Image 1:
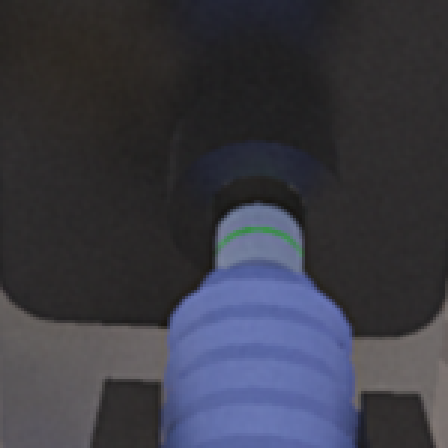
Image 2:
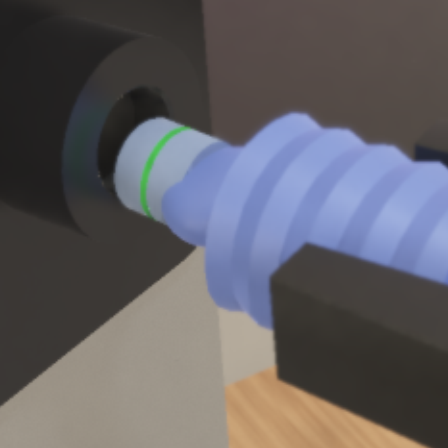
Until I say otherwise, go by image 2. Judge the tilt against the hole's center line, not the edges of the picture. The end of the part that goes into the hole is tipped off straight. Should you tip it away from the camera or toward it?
away
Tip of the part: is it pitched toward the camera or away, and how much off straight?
Toward, 2°
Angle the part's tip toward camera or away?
away
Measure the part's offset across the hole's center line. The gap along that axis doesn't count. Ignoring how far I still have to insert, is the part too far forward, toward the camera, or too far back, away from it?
It's too far back.
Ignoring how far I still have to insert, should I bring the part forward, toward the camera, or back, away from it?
I should bring it forward.
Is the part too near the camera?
No
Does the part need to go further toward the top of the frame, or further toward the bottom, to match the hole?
Further toward the top
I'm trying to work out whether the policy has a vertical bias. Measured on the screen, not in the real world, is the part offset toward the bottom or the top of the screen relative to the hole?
Bottom
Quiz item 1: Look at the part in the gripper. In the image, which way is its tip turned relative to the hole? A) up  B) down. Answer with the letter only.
A
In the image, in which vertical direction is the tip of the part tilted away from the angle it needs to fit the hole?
Up
